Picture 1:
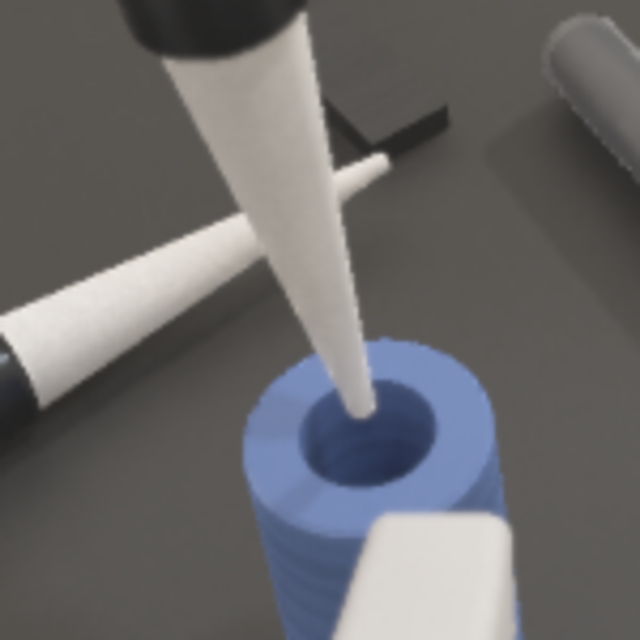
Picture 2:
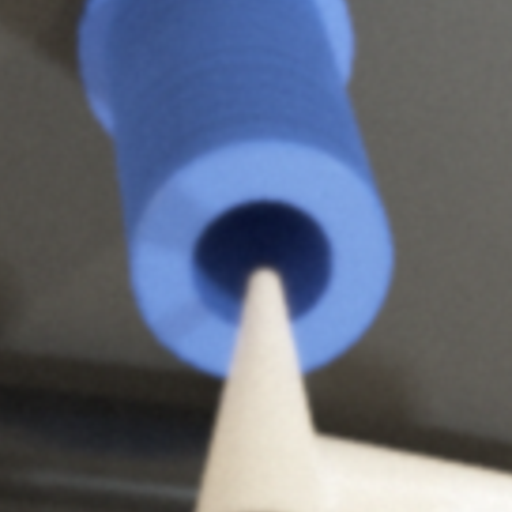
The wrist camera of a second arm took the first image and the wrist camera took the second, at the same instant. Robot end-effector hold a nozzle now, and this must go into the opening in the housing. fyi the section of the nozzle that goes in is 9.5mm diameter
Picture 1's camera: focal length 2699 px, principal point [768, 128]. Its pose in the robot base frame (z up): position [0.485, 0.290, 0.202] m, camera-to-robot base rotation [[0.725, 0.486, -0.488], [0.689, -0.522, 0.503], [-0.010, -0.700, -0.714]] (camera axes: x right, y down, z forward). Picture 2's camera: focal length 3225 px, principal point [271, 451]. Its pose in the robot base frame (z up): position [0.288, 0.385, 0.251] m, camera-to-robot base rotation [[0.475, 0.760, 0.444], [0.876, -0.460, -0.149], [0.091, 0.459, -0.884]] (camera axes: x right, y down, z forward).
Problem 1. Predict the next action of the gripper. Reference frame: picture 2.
Tilt the nozzle's rear end 5 degrees to the right, pivoting on its leading end. Then guide it straight in.
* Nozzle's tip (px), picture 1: [361, 407]
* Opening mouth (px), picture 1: [367, 432]
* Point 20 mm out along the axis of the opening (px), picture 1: [333, 250]
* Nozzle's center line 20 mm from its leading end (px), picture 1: [300, 231]
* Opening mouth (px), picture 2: [262, 265]
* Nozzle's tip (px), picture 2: [264, 283]
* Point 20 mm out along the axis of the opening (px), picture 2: [289, 391]
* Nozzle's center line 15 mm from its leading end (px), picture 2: [264, 382]
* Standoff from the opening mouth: 3.0 mm
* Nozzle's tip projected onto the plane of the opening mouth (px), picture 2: [260, 265]
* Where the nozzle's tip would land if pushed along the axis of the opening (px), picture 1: [366, 433]
